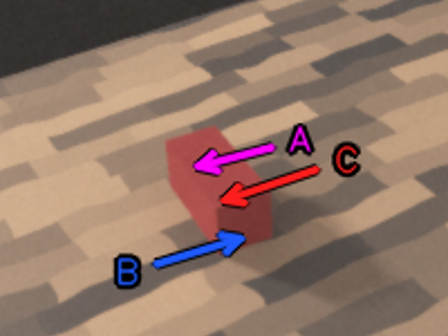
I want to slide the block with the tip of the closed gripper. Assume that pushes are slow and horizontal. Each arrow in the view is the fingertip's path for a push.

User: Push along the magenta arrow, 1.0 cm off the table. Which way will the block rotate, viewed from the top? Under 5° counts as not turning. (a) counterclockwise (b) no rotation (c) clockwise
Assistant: a
